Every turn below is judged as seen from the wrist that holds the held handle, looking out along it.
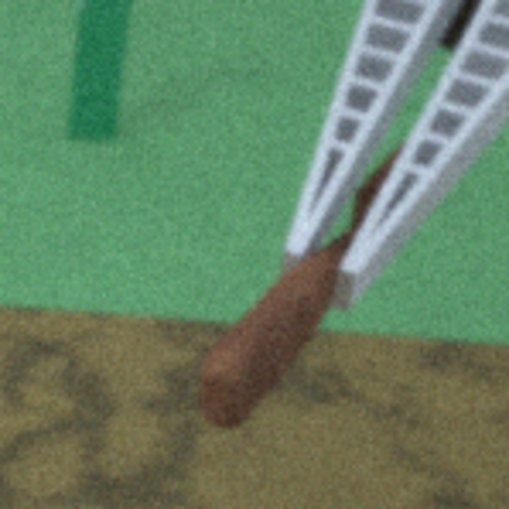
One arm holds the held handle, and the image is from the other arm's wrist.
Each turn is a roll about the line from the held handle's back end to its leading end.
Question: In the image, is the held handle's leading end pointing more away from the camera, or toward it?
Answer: Toward

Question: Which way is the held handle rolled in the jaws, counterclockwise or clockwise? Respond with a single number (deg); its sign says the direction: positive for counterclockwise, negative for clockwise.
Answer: -10
